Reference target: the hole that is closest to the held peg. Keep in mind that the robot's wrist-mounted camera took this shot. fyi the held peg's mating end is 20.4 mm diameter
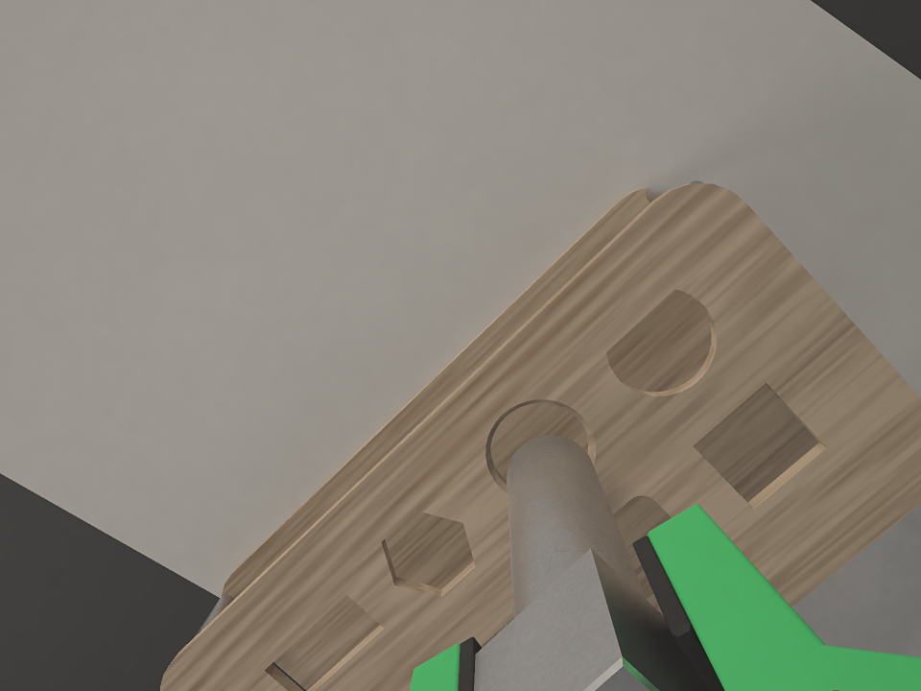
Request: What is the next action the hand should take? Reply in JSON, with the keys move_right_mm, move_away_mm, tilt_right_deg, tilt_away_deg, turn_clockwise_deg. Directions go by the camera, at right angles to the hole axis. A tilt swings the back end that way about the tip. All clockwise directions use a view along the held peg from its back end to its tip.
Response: {"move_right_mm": -1.0, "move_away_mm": -2.8, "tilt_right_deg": 1, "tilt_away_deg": 1, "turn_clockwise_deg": 0}
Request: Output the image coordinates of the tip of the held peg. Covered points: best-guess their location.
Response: (550, 477)
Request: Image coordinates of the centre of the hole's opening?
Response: (540, 452)
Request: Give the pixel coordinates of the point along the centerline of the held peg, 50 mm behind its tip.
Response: (575, 592)
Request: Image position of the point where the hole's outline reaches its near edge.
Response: (529, 405)
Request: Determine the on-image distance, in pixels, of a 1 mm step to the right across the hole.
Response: 4.1
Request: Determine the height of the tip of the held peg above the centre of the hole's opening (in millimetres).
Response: 9.5 mm
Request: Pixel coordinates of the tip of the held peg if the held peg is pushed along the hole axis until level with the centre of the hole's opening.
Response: (547, 462)
